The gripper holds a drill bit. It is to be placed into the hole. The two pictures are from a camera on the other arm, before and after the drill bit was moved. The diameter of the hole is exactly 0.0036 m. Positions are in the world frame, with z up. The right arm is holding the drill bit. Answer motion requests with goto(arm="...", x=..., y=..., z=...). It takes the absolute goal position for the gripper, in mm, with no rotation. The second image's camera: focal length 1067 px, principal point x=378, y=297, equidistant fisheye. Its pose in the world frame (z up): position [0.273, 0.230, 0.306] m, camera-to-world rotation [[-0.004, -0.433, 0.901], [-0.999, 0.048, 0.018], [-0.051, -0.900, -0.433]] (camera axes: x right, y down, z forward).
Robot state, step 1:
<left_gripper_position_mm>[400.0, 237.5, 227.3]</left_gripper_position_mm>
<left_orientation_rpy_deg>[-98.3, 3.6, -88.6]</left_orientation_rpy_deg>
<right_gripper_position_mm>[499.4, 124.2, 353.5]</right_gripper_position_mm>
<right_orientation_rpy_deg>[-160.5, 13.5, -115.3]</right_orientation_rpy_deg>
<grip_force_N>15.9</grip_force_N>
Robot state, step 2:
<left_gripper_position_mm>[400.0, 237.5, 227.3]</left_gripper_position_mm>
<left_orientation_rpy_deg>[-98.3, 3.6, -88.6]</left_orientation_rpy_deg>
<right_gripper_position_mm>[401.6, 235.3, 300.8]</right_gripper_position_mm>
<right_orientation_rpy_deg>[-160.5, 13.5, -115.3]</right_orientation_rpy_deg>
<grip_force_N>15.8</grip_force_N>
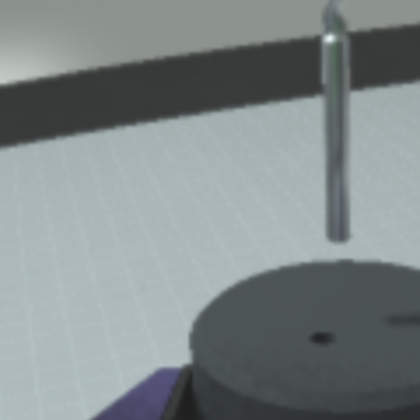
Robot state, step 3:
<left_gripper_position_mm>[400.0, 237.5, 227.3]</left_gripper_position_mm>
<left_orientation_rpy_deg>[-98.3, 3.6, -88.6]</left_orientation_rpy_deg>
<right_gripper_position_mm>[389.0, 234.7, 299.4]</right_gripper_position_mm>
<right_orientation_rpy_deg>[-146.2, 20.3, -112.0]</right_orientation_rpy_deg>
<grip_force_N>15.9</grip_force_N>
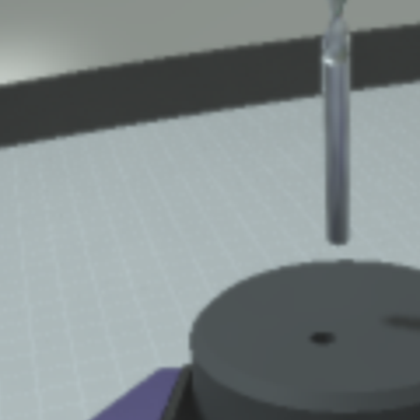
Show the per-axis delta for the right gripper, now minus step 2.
[-12.6, -0.6, -1.4]
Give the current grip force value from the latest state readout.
15.9 N
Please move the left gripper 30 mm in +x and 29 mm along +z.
goto(arm="left", x=430.0, y=237.5, z=256.3)
